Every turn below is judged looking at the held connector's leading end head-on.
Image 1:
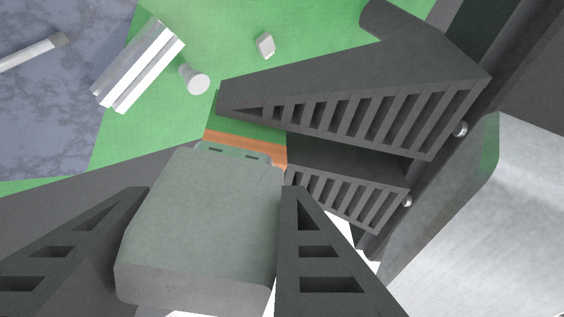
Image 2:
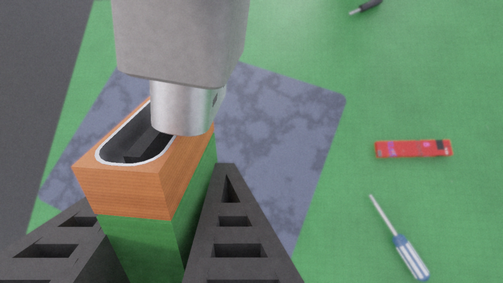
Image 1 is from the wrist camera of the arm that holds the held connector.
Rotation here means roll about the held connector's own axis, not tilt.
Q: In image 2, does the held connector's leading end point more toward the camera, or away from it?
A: away
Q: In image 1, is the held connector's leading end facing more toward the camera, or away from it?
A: away
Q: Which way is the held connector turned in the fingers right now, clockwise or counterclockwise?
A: counterclockwise
